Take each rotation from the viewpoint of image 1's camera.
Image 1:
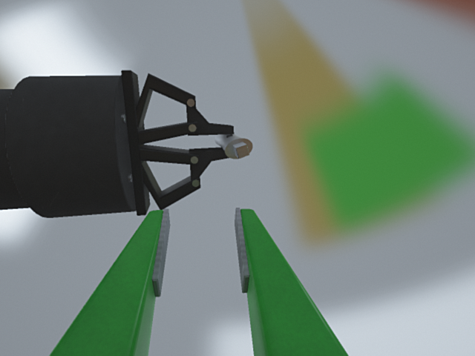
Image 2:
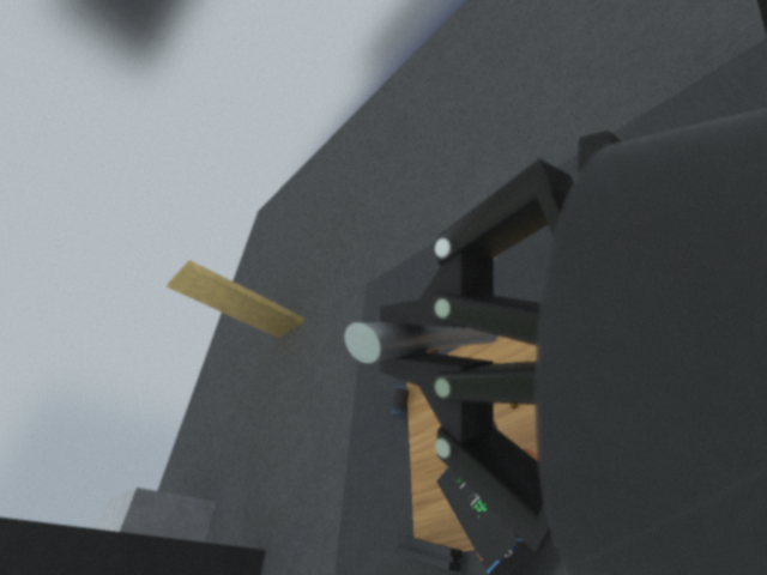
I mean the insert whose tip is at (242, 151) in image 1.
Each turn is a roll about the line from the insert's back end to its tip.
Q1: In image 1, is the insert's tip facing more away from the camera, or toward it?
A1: Toward
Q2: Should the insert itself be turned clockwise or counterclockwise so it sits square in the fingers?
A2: Clockwise
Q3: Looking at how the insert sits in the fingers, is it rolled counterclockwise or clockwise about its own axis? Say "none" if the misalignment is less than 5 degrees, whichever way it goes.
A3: Counterclockwise
